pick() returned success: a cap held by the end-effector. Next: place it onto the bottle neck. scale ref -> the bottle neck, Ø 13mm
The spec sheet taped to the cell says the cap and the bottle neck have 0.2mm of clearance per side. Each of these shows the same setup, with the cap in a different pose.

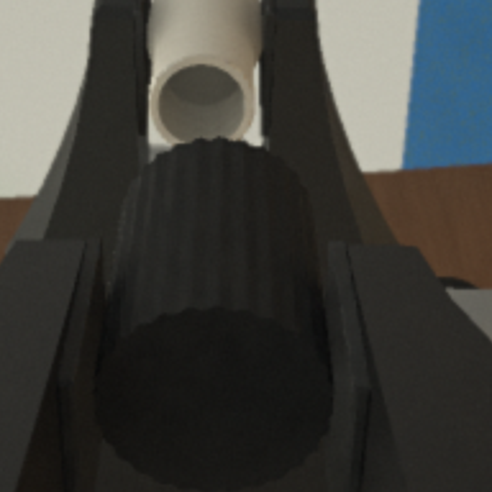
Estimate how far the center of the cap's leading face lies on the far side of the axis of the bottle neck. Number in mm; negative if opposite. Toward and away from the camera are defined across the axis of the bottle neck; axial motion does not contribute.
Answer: -1
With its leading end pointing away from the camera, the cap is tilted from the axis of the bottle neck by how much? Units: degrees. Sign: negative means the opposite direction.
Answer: -2
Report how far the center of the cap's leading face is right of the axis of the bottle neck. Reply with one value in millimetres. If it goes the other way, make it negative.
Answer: 2
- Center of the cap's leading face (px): [217, 223]
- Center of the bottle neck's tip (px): [201, 106]

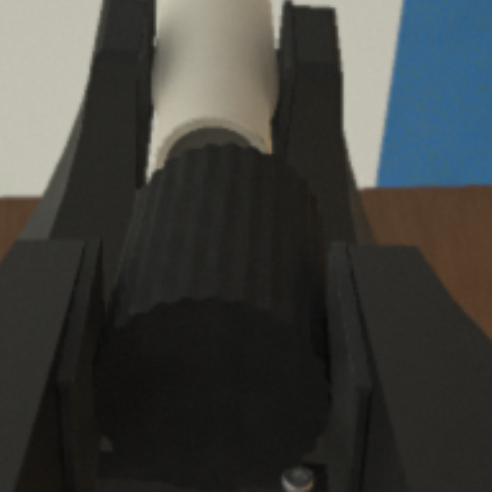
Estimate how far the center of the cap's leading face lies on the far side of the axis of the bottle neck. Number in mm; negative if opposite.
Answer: 0
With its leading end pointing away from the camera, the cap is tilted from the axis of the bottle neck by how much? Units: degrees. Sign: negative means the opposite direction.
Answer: 1
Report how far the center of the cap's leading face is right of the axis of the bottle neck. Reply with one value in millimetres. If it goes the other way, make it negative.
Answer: 2
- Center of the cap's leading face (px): [226, 230]
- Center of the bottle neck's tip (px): [212, 172]

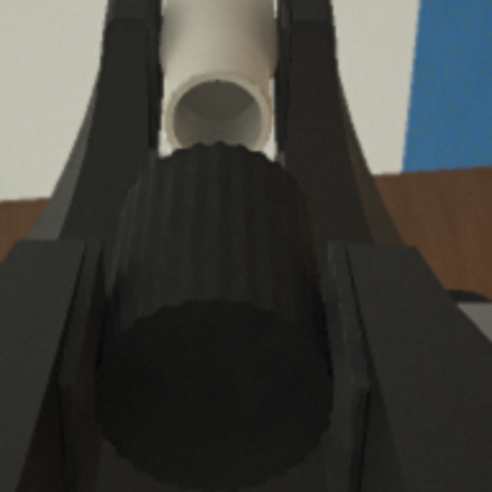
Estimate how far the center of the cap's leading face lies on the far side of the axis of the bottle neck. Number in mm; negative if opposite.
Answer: 0
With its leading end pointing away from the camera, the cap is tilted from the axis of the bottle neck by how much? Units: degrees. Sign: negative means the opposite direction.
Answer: 0
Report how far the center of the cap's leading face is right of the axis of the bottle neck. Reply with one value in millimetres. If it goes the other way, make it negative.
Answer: 0
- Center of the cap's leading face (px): [215, 229]
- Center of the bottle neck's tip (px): [217, 122]
